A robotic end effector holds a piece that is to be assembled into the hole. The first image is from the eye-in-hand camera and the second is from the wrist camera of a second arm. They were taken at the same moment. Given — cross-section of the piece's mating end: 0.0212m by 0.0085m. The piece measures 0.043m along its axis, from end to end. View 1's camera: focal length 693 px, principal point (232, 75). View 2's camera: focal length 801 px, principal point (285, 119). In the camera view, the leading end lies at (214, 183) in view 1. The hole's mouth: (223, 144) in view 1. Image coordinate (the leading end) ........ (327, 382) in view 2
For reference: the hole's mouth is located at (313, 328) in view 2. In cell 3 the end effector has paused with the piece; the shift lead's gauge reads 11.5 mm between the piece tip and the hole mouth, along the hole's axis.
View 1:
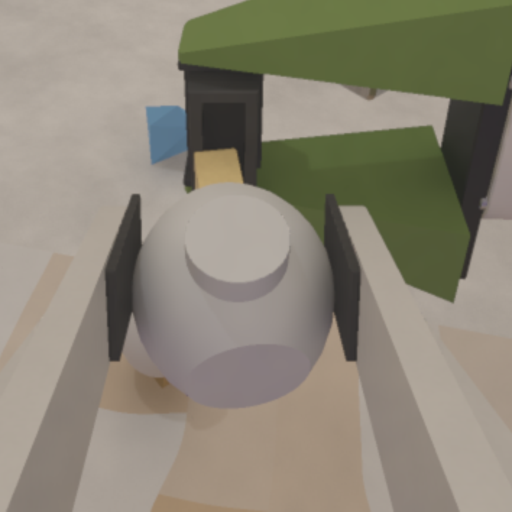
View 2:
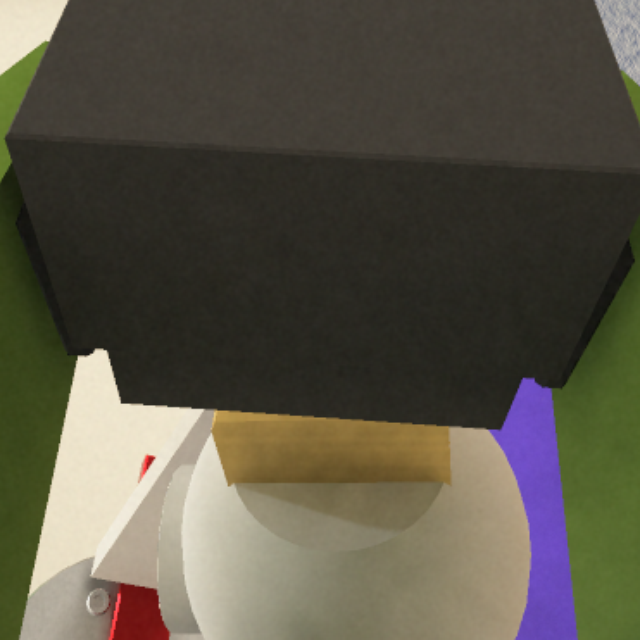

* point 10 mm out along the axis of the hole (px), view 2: (309, 390)
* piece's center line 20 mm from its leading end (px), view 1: (228, 262)
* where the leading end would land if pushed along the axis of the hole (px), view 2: (334, 311)
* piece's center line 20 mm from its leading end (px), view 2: (348, 502)
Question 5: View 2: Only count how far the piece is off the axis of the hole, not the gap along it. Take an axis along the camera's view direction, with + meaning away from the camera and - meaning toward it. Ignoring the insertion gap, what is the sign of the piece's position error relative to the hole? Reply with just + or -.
+
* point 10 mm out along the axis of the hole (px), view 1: (223, 172)
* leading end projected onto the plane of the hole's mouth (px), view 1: (216, 149)
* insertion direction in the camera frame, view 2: [0.01, -0.73, -0.69]
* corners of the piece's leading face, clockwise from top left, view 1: (194, 152), (234, 148), (233, 211), (197, 215)
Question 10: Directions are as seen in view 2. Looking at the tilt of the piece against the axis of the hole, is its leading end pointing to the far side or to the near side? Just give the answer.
far side
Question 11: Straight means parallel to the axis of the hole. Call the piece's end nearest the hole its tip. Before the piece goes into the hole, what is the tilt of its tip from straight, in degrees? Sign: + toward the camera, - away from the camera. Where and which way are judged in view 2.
-8°
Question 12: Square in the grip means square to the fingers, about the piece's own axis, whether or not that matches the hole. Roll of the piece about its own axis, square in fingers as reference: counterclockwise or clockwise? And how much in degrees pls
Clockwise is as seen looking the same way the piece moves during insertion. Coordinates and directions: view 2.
1° clockwise
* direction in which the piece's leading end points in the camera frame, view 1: [-0.15, -0.64, 0.75]
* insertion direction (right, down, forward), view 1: [0.00, -0.52, 0.85]
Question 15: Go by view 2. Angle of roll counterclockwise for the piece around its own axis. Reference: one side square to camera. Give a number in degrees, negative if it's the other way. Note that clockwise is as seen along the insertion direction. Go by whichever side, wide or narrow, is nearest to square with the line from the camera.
10
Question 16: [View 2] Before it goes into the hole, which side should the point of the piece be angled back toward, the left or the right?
It should be angled back toward the right.
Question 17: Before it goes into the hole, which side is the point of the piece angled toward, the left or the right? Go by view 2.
It's angled toward the left.
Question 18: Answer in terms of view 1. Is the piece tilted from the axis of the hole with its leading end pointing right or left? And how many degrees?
9° left
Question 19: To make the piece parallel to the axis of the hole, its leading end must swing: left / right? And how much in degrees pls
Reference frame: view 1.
9° right
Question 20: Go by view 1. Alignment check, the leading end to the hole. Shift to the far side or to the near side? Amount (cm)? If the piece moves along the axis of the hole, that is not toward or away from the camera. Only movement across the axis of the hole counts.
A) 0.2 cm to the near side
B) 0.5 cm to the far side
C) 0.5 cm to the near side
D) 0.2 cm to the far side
A
